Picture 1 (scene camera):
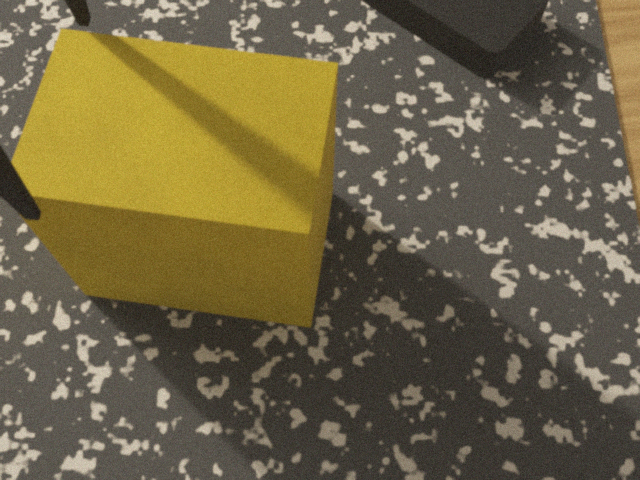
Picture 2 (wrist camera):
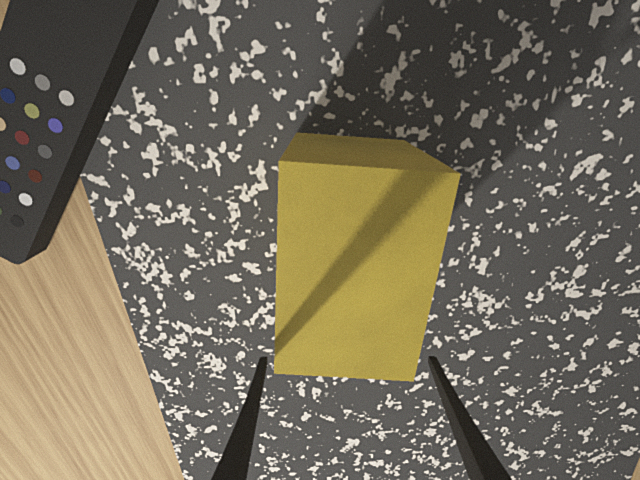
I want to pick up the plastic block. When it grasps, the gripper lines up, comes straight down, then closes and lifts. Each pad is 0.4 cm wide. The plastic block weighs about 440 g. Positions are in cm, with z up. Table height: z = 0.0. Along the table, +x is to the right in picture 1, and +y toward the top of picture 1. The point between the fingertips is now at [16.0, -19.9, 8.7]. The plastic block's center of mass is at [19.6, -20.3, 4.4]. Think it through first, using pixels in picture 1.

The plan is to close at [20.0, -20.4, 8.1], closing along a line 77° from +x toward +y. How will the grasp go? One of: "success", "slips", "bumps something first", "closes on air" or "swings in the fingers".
Open fingertips: [157, 233] and [221, 51]
Their height above the table: 8.1 cm
Way in: clear.
The fingers overlap it by 0.7 cm from their tips.
Width at the pads: 6.1 cm
Once gripped, the pads press on it about 5° from head-on.
Weight: about 440 g
Center of mass: [197, 191], 0.4 cm horizontally from the middle of where it's gripped
The pads can hold that.
Answer: success
